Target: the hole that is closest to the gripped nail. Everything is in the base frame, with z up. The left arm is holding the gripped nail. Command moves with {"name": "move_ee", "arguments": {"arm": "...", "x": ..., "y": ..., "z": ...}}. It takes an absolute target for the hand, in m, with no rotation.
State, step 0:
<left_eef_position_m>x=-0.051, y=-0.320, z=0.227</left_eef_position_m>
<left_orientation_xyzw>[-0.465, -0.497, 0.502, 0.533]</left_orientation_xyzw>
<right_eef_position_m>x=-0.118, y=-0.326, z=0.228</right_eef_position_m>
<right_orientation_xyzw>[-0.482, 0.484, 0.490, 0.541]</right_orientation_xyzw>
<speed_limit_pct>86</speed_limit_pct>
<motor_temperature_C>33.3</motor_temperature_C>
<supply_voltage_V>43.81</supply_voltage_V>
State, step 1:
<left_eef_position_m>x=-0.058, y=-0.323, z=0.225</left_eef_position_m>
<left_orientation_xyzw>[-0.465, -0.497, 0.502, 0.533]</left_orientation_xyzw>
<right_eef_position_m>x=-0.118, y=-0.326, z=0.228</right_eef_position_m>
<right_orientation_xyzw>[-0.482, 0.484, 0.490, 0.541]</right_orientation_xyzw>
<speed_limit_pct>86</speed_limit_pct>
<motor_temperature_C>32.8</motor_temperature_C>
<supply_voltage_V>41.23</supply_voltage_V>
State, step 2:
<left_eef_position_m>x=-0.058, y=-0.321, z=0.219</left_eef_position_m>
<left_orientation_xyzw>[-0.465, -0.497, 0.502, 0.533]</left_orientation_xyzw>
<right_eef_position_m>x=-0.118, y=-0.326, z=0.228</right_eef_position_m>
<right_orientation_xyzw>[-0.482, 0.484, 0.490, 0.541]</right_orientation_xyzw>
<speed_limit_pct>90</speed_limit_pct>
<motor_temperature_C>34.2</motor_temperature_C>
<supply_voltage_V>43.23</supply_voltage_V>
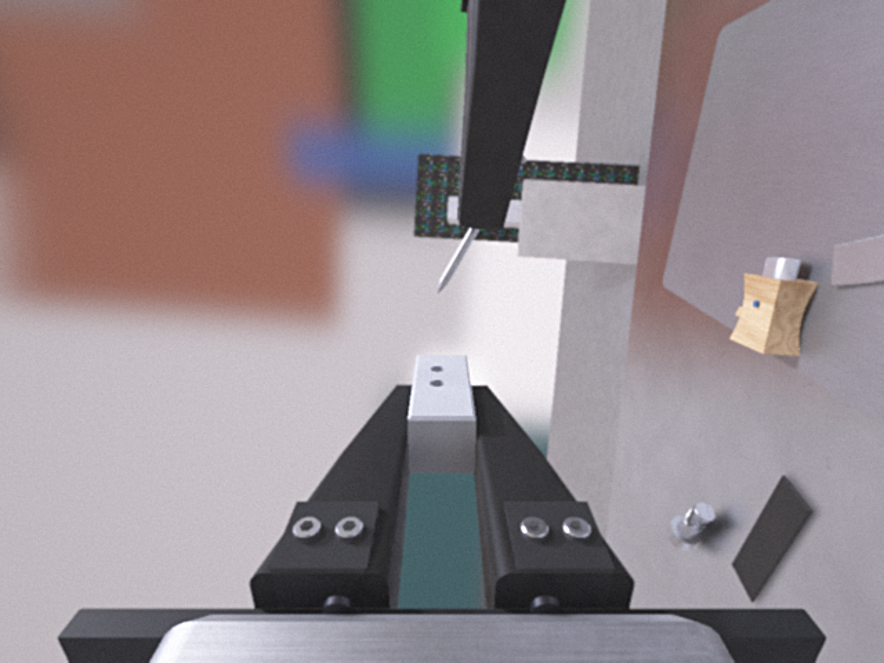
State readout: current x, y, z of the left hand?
x=-0.058, y=-0.321, z=0.219
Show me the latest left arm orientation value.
[-0.465, -0.497, 0.502, 0.533]
